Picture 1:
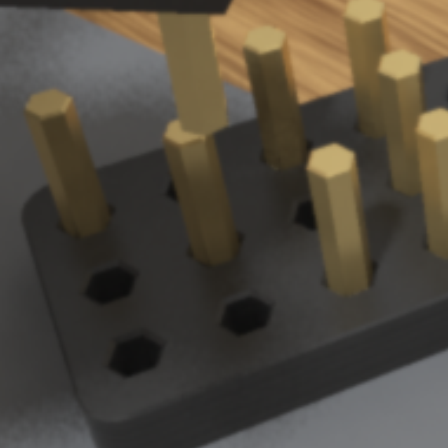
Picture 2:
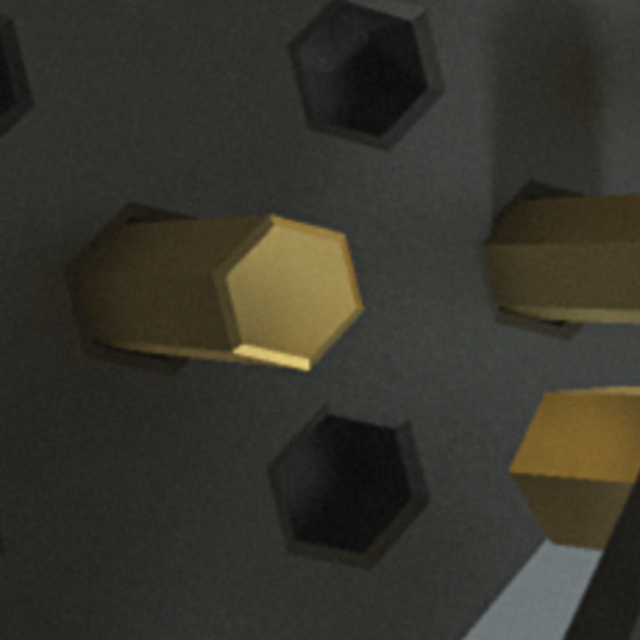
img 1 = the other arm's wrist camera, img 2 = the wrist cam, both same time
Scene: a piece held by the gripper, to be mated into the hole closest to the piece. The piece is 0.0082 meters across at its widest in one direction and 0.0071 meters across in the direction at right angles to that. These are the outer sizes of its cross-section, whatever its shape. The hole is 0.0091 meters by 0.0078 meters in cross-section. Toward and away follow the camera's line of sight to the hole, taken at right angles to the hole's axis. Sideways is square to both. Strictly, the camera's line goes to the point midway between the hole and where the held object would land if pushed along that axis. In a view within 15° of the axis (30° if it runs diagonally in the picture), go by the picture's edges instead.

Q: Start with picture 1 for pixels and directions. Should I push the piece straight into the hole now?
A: No. Tilt the piece's rear end 2 deg left, pivoting on its leading end. Twist it 16 deg clockwise, as seen from its rear end. Move the piece 1.1 mm left and 4.2 mm towards the camera. Then slide it straight in.
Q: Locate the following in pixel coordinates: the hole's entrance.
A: [244, 312]
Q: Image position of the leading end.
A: [205, 121]
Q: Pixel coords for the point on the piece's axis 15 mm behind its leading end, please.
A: [190, 45]
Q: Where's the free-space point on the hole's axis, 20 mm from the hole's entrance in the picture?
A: [224, 232]
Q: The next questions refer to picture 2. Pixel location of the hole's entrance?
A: [349, 485]
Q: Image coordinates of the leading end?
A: [583, 463]
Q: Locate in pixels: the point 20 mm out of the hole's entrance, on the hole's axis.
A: [465, 511]
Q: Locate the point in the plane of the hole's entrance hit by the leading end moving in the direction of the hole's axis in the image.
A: [323, 420]
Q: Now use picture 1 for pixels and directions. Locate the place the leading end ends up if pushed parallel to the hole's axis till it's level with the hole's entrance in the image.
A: [246, 293]
